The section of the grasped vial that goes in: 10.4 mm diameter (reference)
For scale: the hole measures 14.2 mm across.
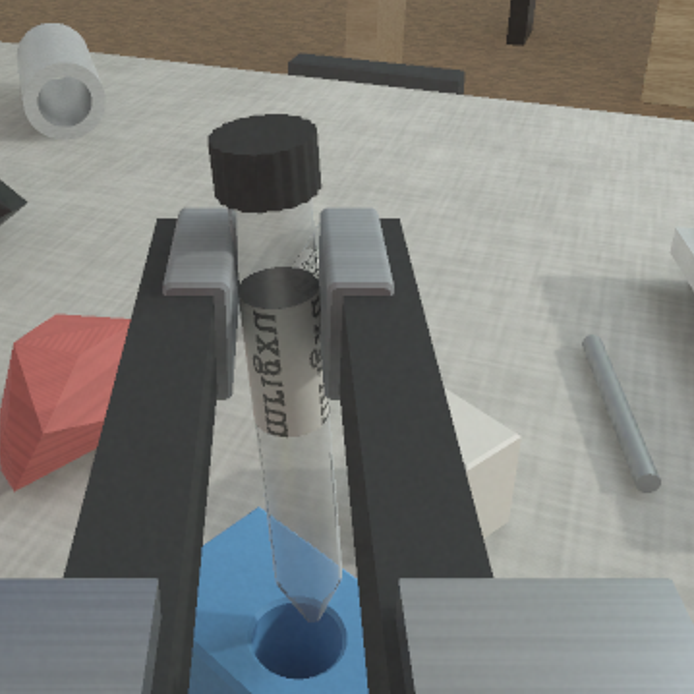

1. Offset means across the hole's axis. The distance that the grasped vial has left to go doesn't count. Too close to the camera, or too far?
Too far.

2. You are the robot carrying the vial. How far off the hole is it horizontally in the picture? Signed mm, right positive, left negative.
+2.4 mm

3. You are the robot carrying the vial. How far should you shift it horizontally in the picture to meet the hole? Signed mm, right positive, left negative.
-2.4 mm

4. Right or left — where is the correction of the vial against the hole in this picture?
Left

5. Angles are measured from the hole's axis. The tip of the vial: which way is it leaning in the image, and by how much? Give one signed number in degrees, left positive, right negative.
-5.2°

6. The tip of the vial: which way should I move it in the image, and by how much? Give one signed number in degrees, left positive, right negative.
5.2°
